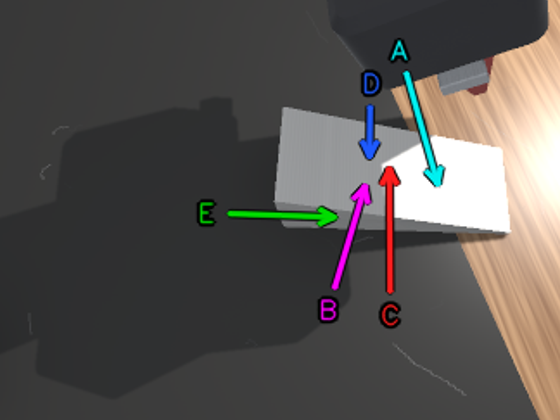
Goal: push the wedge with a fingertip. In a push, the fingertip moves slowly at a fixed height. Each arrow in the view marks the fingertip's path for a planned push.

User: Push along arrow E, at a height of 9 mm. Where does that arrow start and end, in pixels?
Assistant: From (230, 213) to (334, 217)

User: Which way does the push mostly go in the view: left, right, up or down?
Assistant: right

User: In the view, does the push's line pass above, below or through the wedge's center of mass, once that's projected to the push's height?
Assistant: Below it

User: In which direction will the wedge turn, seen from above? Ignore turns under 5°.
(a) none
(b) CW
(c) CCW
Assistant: c
